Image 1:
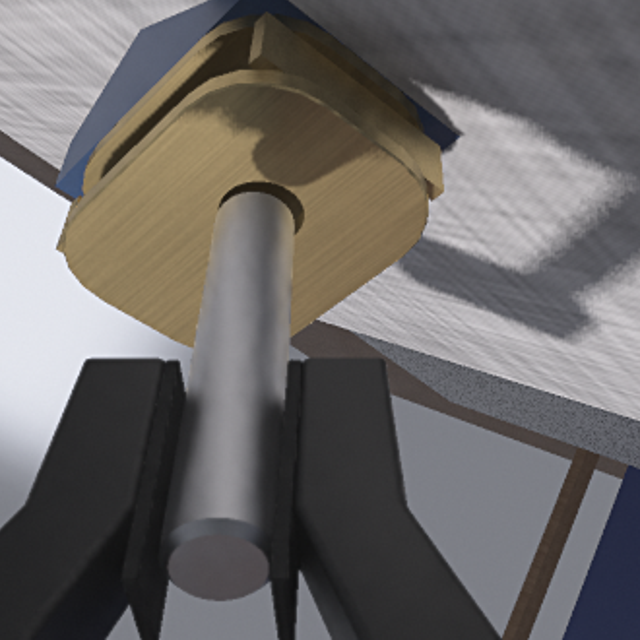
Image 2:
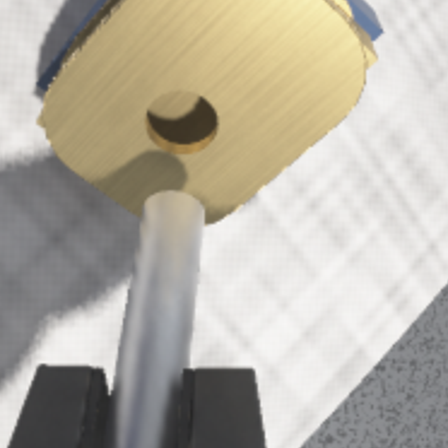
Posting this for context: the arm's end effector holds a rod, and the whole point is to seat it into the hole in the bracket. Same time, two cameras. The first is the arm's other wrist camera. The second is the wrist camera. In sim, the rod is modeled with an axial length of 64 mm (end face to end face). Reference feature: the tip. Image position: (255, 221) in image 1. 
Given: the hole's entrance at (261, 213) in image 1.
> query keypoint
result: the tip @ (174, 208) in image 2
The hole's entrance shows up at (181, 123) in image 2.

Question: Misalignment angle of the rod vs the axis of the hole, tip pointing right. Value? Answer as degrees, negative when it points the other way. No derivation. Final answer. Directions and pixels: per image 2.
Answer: 1
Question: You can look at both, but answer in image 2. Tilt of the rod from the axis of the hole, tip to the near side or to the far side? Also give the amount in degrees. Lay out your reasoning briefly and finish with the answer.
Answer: If it were straight, the rod would be seen about 37° from end-on
It's seen about 47° from end-on
Its tail end leans 47 - 37 = 10° to the far side, so its tip points to the near side
Final answer: 10 degrees to the near side
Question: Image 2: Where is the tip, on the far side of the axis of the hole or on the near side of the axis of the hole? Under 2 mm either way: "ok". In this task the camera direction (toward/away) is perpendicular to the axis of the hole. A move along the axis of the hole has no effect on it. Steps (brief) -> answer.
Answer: Image 2: tip at (174, 208), hole at (181, 123)
Image 1: tip at (255, 221), hole at (261, 213)
Let g be the gap along the axis, d the offset away from image 2's camera, and s the offset to the right in image 2
s ≈ 0.8 mm
In image 2 it looks 16.6 mm out along the axis: 0.5 g + 0.87 d = 16.6
In image 1 it looks 1.4 mm out along the axis: 0.68 g - 0.73 d = 1.4
Solving: g = 13.9 mm, d = 11.1 mm
Final answer: Far side
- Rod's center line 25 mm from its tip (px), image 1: (244, 323)
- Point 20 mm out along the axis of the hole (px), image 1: (251, 299)
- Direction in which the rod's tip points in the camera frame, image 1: [-0.03, -0.51, 0.86]
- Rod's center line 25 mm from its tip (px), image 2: (159, 313)
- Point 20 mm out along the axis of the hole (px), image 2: (173, 178)
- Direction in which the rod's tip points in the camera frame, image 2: [0.05, -0.75, 0.66]
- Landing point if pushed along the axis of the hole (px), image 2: (179, 169)
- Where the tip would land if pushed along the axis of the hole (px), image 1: (262, 164)
